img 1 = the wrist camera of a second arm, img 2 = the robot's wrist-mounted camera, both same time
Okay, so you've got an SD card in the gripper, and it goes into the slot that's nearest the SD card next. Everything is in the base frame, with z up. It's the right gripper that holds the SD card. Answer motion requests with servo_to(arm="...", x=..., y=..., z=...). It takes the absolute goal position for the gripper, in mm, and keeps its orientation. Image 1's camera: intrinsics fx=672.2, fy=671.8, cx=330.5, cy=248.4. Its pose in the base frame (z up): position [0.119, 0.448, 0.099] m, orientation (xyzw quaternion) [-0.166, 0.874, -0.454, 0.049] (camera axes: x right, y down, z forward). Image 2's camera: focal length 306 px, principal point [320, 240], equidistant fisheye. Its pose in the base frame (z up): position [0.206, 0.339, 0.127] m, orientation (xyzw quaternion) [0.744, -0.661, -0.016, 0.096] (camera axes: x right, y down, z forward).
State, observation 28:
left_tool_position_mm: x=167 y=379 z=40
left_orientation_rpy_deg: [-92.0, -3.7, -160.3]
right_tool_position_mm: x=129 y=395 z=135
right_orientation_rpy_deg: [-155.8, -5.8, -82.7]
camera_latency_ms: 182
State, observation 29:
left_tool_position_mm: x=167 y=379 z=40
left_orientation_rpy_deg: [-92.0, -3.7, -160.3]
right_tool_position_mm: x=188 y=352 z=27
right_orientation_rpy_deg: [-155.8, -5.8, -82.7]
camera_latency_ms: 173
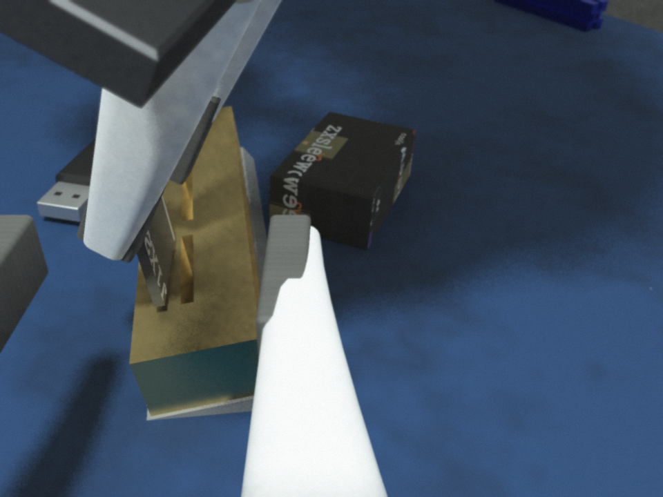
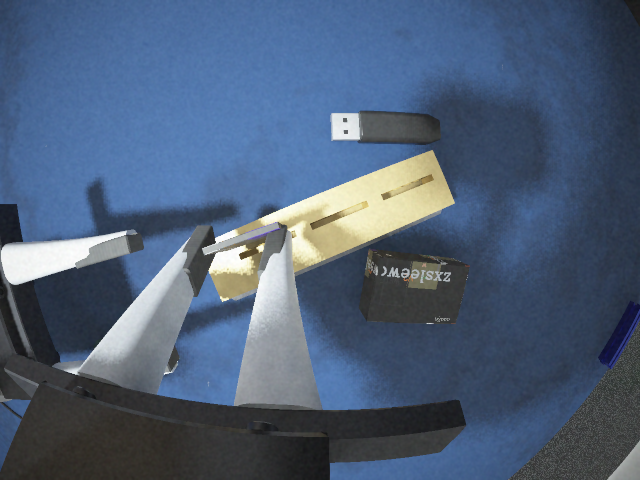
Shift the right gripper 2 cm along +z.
servo_to(arm="right", x=188, y=352, z=47)

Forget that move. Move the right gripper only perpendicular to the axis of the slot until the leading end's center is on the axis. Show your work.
Now at x=188 y=352 z=27
Move by x=-2 y=-5 z=1
x: 188 - 2 = 186
y: 352 - 5 = 347
z: 27 + 1 = 28
Answer: servo_to(arm="right", x=186, y=347, z=28)

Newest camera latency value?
173 ms
